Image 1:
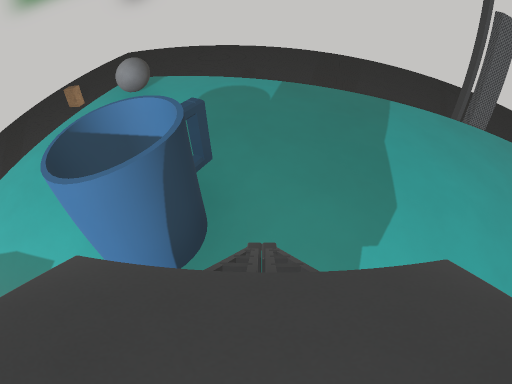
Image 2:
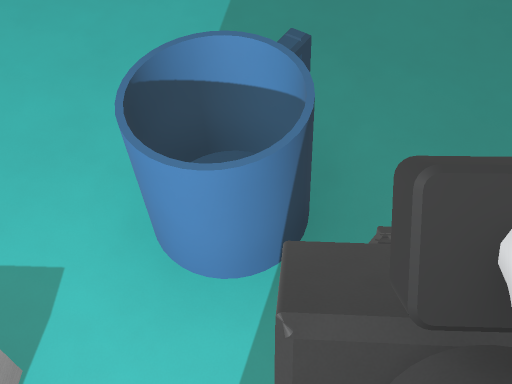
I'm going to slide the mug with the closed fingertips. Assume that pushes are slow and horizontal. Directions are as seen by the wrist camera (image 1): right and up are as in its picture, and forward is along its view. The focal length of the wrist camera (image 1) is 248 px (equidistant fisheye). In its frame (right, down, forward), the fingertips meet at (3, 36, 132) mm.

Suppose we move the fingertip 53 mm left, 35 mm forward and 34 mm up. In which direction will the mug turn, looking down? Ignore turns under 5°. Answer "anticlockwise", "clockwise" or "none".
anticlockwise

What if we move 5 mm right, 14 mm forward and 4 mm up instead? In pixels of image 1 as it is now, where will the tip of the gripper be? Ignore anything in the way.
(270, 246)
